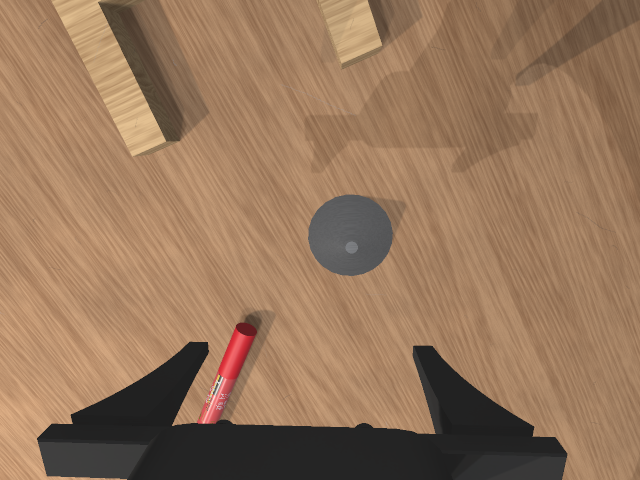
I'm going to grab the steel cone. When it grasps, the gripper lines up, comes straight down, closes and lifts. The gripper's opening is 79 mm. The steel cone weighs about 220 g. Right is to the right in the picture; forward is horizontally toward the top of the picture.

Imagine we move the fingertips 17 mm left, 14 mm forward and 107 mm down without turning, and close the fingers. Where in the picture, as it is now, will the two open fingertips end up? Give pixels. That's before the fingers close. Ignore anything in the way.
(235, 238) and (355, 238)

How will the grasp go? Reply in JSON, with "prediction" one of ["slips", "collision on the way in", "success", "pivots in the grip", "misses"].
{"prediction": "collision on the way in"}

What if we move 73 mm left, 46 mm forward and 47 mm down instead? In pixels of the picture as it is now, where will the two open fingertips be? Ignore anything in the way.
(86, 206) and (246, 206)

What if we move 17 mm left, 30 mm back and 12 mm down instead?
(184, 391) and (362, 395)

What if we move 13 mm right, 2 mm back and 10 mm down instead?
(246, 337) and (438, 340)

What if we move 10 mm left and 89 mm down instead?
(241, 267) and (368, 268)
